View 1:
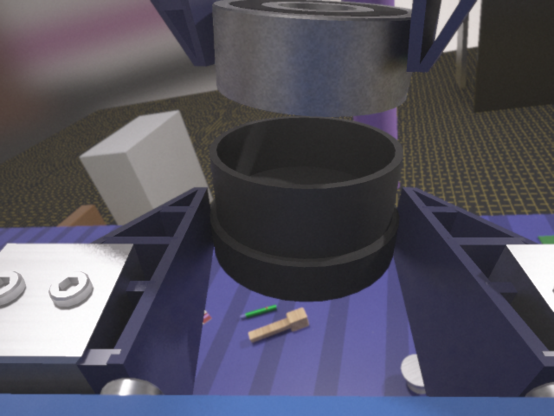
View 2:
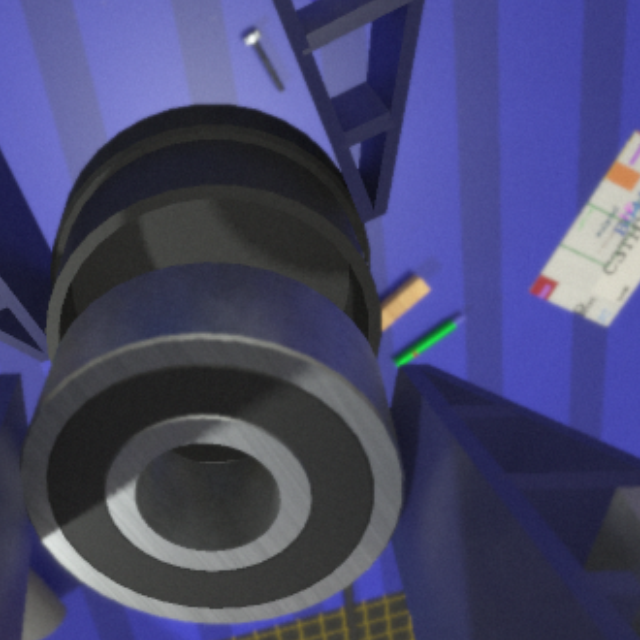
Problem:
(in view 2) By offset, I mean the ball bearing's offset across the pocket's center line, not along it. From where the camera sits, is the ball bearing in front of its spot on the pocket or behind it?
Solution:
behind
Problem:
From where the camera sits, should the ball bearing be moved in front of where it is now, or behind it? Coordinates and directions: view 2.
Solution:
in front
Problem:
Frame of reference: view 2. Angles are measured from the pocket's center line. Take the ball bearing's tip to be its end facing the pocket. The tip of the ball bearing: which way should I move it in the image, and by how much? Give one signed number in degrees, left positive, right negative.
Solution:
3.8°
